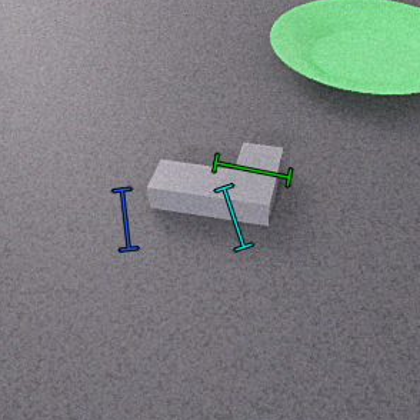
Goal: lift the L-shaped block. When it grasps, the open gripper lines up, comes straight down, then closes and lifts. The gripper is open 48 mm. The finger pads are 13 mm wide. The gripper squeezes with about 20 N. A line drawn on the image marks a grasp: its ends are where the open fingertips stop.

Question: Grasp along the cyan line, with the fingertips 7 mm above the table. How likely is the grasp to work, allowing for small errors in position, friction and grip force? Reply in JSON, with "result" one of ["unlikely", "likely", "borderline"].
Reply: {"result": "unlikely"}
